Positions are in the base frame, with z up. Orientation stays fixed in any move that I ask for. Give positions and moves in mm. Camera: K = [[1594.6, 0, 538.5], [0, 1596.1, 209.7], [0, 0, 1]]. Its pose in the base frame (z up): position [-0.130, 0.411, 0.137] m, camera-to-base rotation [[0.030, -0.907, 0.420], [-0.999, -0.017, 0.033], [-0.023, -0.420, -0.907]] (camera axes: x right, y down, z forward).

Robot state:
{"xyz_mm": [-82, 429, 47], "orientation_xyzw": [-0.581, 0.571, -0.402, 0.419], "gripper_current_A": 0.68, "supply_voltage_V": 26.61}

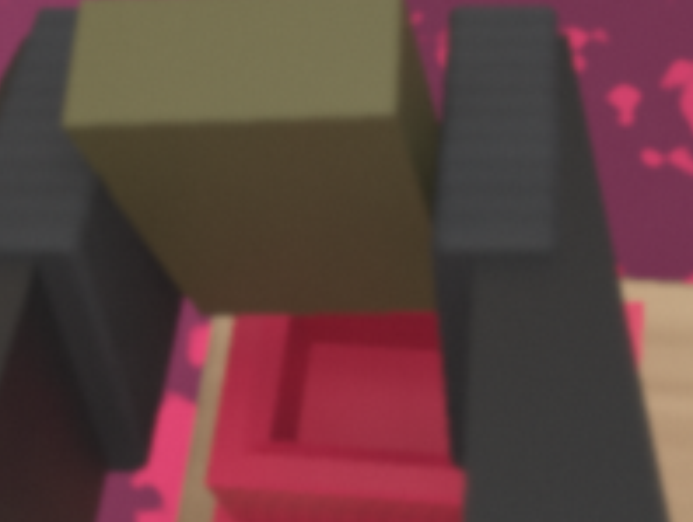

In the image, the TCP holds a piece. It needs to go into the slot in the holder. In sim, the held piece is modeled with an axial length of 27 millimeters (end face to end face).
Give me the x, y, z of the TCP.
[-82, 429, 47]
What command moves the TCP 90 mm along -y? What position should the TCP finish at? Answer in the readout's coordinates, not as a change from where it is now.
[-82, 339, 47]
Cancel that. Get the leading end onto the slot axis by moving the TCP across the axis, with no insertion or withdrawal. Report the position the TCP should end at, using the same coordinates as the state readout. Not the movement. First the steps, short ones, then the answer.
Now at [-82, 429, 47]
Move by [-4, -5, 0]
x: -82 - 4 = -86
y: 429 - 5 = 424
z: 47 + 0 = 47
Answer: [-86, 424, 47]
